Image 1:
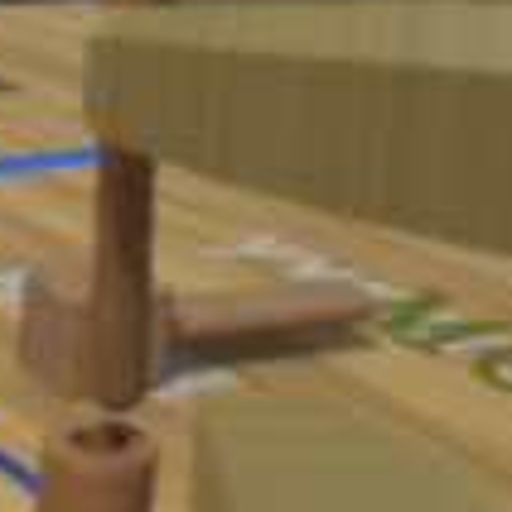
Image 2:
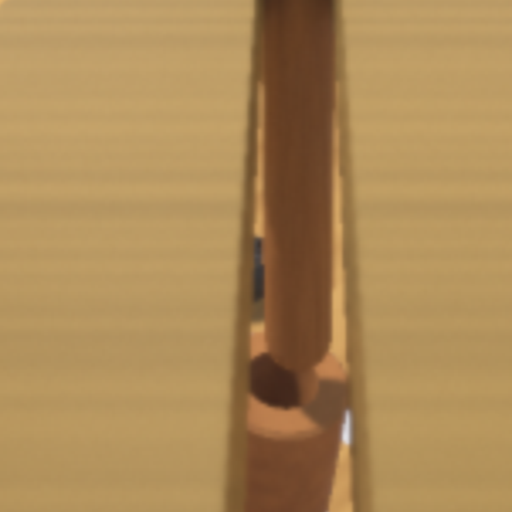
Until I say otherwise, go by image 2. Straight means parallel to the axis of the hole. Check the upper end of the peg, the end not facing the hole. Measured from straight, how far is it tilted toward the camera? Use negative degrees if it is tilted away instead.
-2°

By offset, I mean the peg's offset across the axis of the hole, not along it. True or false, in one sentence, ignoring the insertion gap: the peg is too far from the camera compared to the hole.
False, it is not too far from the camera.

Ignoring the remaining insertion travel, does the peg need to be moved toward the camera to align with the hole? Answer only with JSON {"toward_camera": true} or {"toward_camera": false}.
{"toward_camera": false}

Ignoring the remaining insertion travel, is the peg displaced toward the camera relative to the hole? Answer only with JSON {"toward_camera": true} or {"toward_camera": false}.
{"toward_camera": true}

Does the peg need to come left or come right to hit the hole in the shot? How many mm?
Left, 1.1 mm

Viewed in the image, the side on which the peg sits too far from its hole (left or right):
Right

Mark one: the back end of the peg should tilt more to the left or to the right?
right
